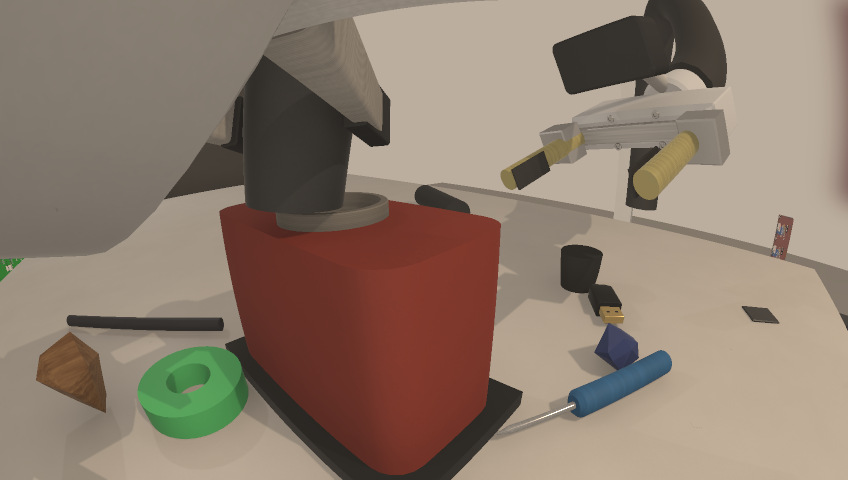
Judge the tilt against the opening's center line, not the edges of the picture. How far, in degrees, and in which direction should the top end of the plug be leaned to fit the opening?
7° to the left
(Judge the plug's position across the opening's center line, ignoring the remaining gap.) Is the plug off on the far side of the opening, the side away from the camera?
No
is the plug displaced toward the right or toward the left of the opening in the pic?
toward the left
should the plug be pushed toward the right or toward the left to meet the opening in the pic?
toward the right
